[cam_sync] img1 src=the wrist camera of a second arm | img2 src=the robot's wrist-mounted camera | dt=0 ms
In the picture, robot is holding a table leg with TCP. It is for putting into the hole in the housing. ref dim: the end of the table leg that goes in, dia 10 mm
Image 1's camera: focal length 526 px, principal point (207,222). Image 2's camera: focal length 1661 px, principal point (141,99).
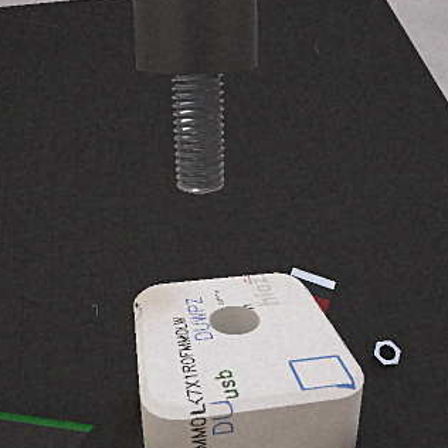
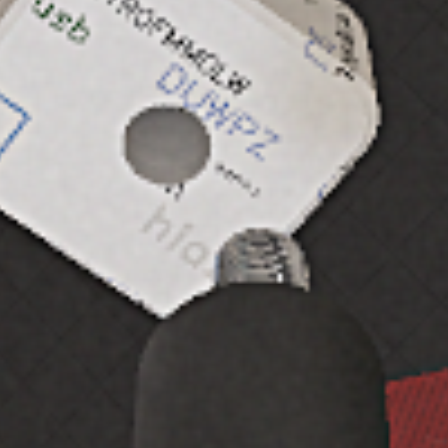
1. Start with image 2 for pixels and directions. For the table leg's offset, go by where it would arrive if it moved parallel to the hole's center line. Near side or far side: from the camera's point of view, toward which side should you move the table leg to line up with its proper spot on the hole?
Near side
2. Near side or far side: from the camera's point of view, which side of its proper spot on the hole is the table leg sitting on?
Far side
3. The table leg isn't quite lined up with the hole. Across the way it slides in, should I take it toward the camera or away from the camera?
toward
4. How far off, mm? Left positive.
-11.2 mm
